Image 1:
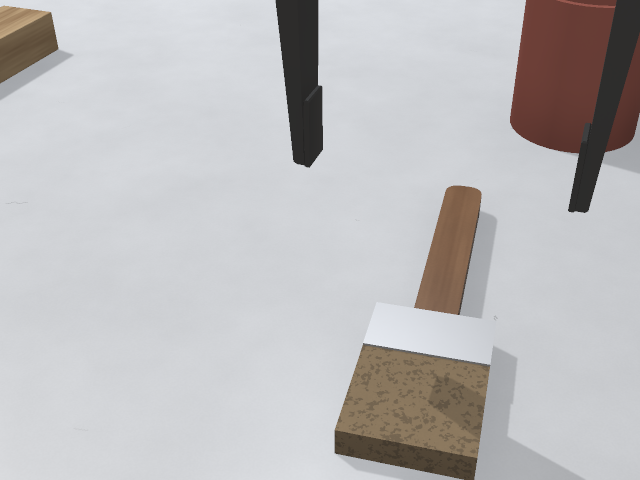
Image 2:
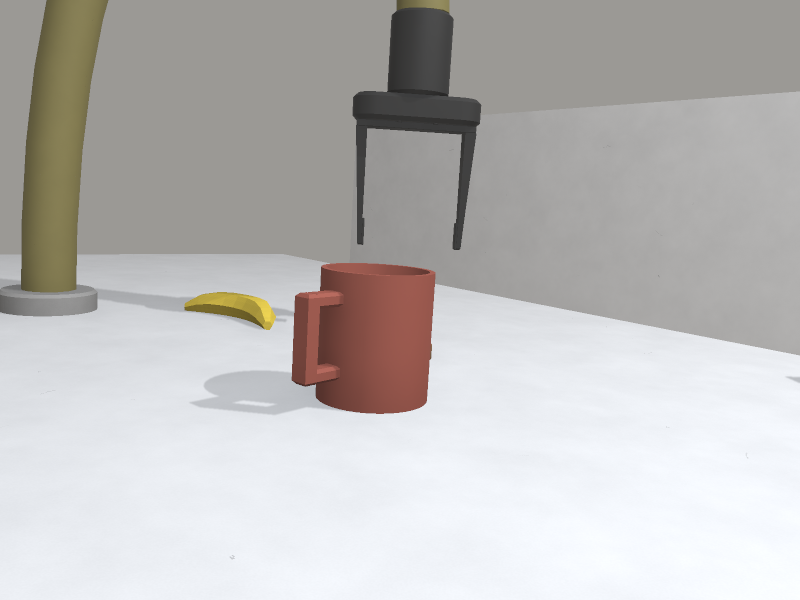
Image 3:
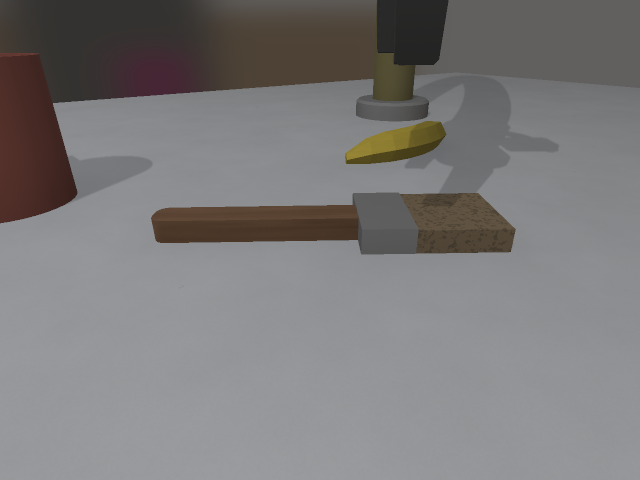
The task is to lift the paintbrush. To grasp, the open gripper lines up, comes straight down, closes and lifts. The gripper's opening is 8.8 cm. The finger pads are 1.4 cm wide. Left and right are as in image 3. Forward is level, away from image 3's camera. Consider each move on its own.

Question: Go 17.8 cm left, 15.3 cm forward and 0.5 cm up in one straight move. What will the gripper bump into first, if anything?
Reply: Nothing

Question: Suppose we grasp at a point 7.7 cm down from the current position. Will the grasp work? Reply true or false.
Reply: true

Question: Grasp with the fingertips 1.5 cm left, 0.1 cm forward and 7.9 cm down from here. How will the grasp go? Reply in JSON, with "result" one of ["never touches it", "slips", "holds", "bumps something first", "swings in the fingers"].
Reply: {"result": "holds"}

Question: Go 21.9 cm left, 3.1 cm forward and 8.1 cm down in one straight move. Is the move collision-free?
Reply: No.

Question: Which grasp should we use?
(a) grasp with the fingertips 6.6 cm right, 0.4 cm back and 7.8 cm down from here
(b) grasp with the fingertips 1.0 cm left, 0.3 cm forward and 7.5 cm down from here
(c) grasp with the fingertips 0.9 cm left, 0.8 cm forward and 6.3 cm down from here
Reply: (b)

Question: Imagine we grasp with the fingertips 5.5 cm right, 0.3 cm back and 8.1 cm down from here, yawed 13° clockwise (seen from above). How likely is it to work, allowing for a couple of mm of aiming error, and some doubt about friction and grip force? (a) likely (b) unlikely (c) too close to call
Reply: b

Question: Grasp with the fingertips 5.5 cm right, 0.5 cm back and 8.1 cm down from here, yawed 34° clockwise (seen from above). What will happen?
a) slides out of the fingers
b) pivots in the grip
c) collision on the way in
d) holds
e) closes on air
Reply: a

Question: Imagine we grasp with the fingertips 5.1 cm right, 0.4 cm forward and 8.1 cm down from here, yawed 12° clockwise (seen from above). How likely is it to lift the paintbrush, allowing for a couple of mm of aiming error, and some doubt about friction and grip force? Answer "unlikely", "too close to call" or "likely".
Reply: too close to call

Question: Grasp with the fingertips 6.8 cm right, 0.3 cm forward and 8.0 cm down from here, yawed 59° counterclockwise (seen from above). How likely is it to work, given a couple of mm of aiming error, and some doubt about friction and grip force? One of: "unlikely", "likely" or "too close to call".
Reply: unlikely

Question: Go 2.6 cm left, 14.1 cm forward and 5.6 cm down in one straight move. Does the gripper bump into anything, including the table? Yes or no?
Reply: No

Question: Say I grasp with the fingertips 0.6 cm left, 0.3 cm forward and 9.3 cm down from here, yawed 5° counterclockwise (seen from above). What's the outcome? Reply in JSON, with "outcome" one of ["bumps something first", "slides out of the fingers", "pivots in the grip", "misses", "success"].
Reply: {"outcome": "bumps something first"}
